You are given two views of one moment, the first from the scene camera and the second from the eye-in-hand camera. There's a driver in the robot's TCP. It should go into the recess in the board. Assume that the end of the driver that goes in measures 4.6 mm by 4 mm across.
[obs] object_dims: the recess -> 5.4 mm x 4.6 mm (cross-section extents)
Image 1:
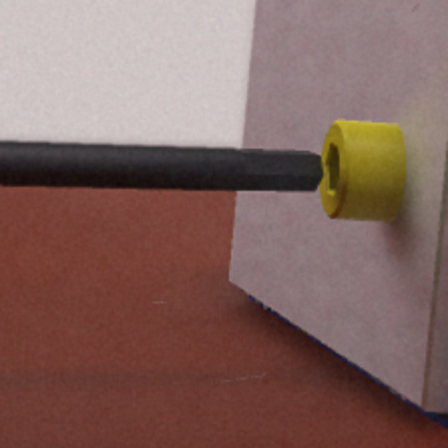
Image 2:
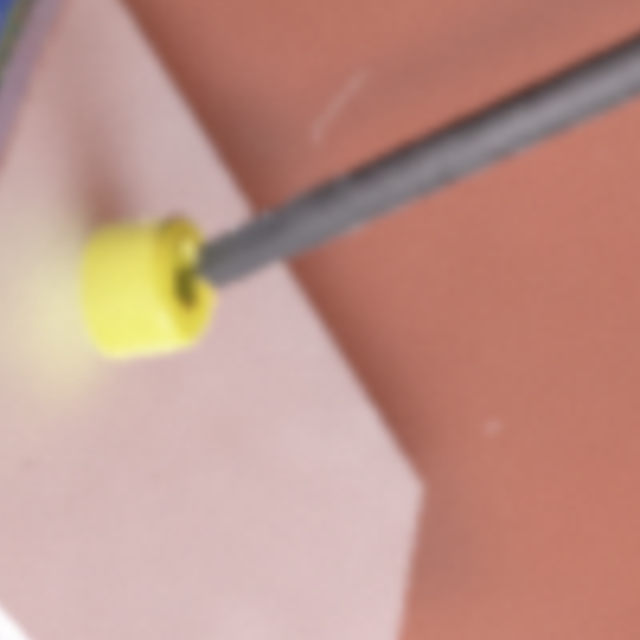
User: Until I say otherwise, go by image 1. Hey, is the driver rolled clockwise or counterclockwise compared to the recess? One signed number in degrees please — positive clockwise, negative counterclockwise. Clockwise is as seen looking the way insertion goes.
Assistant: 4
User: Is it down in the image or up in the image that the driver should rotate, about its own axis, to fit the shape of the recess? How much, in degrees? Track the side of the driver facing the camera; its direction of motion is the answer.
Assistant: up, 4°
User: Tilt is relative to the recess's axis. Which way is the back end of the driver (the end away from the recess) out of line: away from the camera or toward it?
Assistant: Toward it
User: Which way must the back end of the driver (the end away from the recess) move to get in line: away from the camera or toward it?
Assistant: Away from the camera
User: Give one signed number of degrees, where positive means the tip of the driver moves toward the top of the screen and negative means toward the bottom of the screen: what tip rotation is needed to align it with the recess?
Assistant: -2
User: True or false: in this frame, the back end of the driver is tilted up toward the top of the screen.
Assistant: False
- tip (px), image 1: (313, 171)
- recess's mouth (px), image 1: (332, 169)
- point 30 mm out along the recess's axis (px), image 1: (51, 149)
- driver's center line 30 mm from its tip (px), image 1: (66, 164)
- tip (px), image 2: (209, 266)
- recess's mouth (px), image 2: (187, 277)
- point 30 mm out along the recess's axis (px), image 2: (538, 220)
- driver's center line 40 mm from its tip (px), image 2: (607, 79)
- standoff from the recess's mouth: 0.21 cm
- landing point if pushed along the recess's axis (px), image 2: (185, 270)
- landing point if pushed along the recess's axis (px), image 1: (333, 172)
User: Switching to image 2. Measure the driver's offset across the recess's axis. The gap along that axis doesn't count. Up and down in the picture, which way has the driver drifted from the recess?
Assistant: Up
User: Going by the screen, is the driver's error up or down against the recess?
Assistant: The error is up on the screen.
